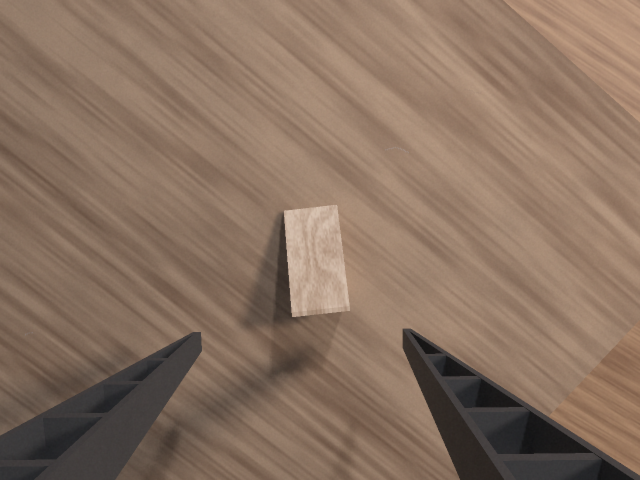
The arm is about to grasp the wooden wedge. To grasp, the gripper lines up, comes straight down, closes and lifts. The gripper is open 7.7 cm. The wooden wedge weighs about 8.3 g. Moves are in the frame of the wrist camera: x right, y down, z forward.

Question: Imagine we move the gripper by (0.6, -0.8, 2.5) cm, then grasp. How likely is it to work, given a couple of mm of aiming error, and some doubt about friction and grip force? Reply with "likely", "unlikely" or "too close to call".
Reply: too close to call

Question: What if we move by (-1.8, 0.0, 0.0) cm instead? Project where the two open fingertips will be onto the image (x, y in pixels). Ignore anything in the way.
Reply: (154, 341) and (355, 338)

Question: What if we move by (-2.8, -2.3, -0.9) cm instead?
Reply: (116, 283) and (329, 279)

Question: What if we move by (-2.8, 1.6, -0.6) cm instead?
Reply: (122, 387) and (329, 384)
